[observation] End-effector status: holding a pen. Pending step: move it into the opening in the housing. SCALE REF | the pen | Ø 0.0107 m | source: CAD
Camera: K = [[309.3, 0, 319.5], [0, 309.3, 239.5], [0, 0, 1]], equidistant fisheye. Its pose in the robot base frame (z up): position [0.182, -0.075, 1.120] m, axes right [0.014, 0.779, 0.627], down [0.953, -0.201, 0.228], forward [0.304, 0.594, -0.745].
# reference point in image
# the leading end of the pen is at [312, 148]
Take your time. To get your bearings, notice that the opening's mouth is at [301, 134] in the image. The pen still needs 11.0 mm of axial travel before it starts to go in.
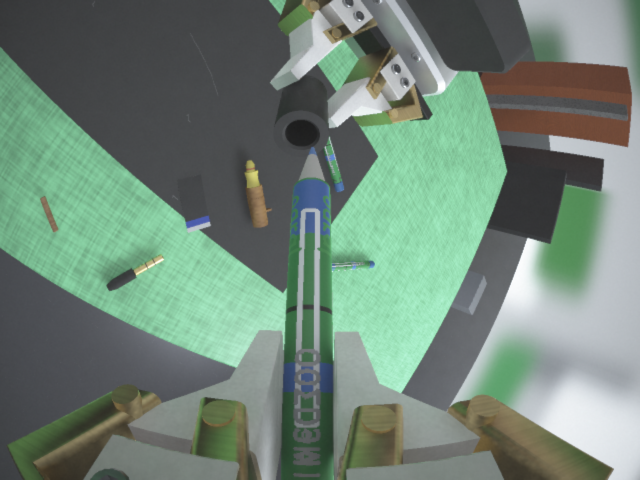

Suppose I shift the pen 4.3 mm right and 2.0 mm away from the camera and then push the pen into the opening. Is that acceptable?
Not yet. That move goes the wrong way. Tilt the pen's rear end 6 degrees towards the camera, pivoting on its leading end. Shift the pen 4.3 mm left and 2.0 mm away from the camera. Then slide it straight in.
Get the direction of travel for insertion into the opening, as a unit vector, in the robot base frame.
[-0.57, 0.52, -0.64]
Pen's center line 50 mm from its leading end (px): [309, 291]
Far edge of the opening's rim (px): [300, 148]
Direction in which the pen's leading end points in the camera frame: [0.00, -0.85, 0.53]
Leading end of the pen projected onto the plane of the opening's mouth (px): [313, 130]
